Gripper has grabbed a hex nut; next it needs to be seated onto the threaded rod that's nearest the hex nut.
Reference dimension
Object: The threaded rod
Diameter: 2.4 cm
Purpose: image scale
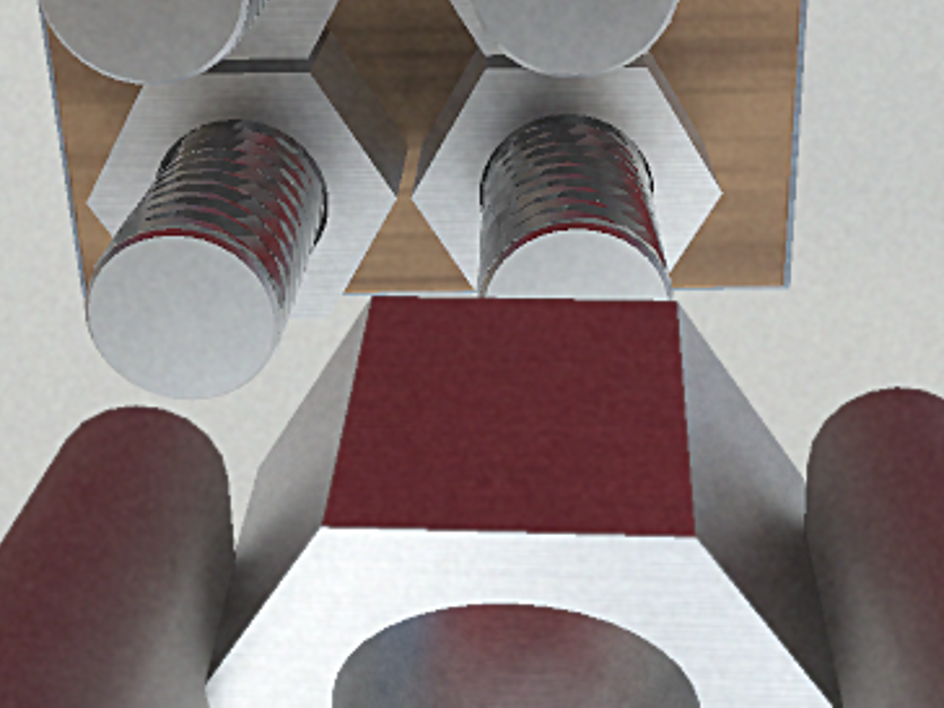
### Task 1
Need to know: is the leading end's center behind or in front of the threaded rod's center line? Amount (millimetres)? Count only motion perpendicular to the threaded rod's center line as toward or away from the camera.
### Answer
In front, 11.0 mm
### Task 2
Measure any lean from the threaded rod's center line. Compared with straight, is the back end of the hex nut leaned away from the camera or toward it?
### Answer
Away from the camera
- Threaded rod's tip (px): [576, 313]
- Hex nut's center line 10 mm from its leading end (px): [523, 579]
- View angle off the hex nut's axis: 51 deg
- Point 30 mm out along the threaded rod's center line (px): [588, 472]
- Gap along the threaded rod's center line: 44.1 mm
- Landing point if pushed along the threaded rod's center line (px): [527, 230]
